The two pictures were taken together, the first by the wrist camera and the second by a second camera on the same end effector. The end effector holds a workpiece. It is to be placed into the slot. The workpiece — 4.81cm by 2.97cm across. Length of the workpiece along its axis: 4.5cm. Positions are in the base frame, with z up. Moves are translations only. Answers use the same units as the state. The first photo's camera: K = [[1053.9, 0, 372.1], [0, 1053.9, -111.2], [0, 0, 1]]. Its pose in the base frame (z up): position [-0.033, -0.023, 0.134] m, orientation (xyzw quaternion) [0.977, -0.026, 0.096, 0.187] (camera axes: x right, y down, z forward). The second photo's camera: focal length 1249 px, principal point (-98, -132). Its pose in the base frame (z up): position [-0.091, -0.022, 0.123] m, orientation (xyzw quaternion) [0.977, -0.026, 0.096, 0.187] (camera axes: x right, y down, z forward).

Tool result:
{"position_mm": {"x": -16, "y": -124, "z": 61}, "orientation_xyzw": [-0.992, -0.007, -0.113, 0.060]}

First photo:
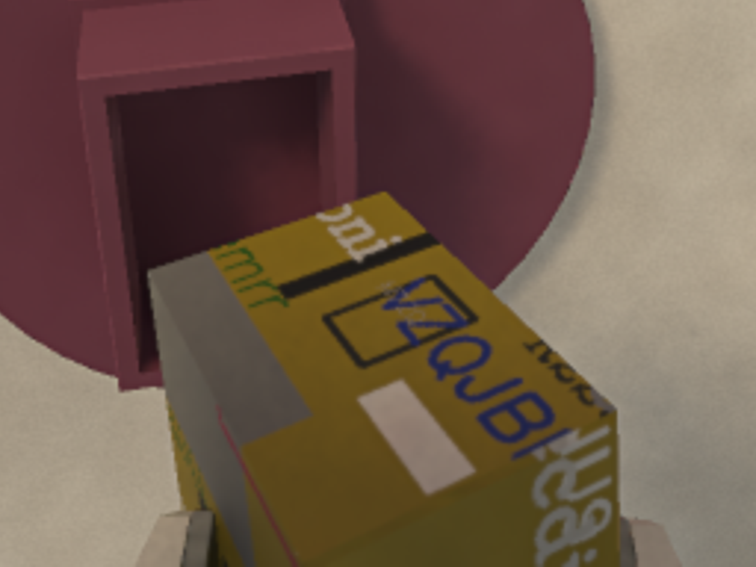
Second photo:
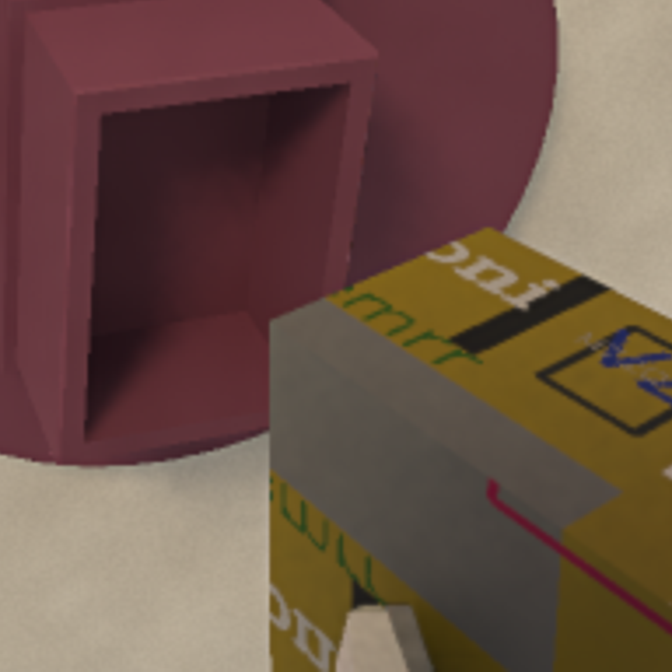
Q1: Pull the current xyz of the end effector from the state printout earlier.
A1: {"x": -16, "y": -124, "z": 61}
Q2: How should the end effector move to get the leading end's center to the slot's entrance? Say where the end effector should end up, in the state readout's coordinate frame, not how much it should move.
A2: {"x": -21, "y": -121, "z": 31}
